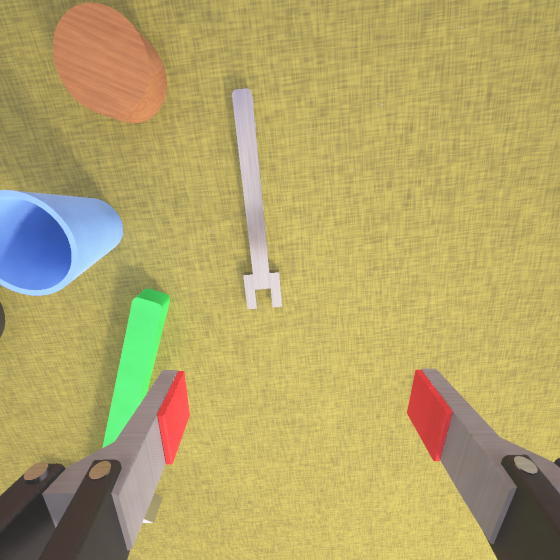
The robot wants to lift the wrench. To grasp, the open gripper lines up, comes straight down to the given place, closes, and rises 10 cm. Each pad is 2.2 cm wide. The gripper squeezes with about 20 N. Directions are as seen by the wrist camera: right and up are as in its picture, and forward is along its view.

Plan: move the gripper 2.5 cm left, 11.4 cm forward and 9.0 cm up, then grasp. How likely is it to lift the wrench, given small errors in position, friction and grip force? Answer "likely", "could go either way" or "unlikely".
likely
